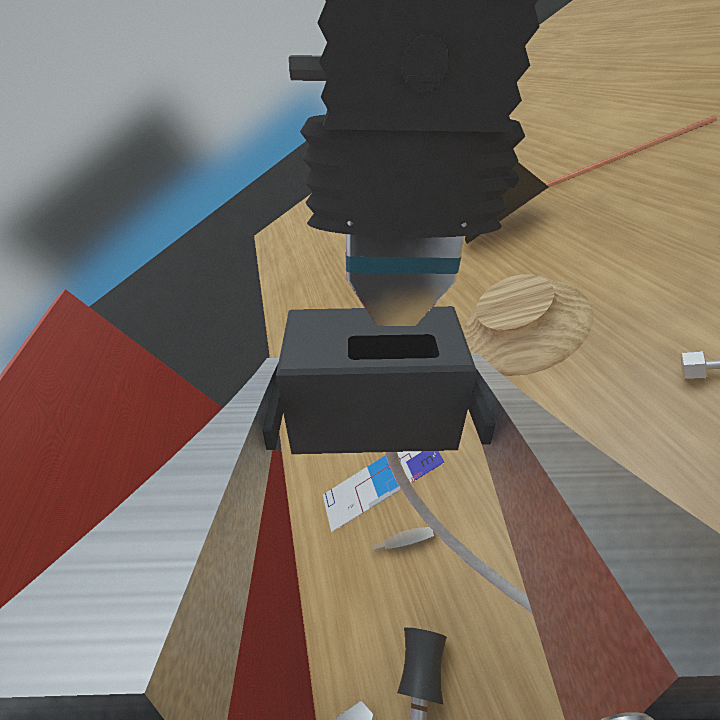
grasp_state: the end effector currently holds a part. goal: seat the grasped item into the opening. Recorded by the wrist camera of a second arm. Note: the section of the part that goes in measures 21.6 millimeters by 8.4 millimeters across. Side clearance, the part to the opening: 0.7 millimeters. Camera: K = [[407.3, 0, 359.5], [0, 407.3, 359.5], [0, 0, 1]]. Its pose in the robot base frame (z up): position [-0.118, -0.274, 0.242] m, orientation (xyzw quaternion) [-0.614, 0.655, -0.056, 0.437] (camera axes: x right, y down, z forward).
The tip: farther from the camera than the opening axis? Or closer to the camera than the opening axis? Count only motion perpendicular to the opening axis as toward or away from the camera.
Closer
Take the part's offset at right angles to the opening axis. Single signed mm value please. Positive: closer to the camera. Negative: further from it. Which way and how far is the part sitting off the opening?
7.4
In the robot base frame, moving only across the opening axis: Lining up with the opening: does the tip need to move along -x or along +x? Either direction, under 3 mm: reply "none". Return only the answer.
+x
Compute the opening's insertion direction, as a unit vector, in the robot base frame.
[-0.15, 0.48, -0.87]
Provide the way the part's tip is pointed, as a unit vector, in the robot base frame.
[-0.12, 0.50, -0.86]
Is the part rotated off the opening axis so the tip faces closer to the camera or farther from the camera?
Farther
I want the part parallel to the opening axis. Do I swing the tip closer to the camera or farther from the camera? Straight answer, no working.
Closer
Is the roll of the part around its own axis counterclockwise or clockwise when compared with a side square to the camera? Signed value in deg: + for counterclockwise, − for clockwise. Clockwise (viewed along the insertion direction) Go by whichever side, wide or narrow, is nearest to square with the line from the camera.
7
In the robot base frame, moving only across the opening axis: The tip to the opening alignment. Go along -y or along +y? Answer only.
+y
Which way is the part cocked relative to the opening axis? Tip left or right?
Left
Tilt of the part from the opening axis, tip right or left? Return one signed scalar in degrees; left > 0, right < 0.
2
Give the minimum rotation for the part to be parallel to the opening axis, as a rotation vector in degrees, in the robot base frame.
[-2, 1, 1]
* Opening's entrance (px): (392, 346)
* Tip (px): (395, 321)
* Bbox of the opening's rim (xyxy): [347, 334, 440, 360]
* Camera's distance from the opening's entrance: 10.5 cm
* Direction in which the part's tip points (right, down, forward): [-0.01, 0.74, 0.68]
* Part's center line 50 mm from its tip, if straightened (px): (412, 33)
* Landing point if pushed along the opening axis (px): (392, 365)
